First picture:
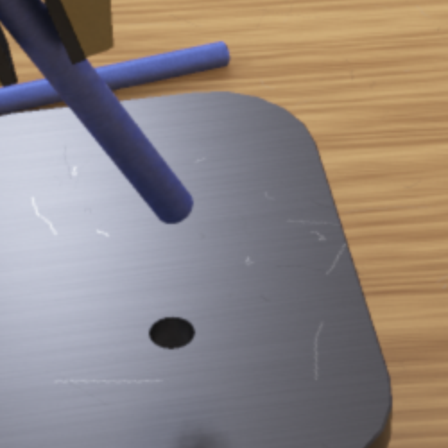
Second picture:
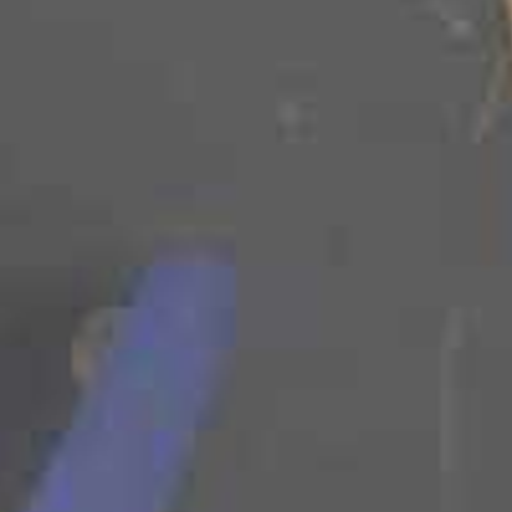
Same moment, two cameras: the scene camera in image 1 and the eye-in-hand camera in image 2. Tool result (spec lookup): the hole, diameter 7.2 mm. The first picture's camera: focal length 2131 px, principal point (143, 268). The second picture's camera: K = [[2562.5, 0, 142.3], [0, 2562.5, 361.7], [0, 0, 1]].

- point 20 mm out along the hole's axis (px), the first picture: (167, 236)
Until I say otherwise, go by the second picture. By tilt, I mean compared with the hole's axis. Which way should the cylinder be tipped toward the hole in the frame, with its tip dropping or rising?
dropping
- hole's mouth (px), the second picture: (123, 358)
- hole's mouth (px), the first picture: (171, 332)
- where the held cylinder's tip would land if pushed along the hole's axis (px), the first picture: (179, 315)
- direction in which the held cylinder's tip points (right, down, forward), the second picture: [0.18, -0.36, 0.92]
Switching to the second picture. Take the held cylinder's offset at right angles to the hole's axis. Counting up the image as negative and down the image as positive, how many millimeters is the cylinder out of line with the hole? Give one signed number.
-3.8 mm
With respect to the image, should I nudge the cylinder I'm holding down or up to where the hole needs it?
down
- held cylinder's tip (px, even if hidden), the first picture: (175, 208)
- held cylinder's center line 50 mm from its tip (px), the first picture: (40, 35)
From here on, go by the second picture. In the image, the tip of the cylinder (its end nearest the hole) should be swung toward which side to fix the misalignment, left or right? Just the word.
left
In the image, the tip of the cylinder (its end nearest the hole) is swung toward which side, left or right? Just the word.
right
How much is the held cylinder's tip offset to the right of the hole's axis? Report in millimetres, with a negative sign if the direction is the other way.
1.0
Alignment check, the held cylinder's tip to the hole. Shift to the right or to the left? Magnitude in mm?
left, 1.0 mm
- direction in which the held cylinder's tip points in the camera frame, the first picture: [0.36, 0.42, 0.83]
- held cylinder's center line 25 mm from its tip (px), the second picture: (115, 471)
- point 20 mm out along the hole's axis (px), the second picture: (170, 364)
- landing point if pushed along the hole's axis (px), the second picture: (139, 301)
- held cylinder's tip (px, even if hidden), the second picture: (194, 300)
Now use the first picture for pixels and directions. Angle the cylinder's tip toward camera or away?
toward
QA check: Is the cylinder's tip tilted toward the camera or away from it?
The tip is tilted 20° away from the camera.
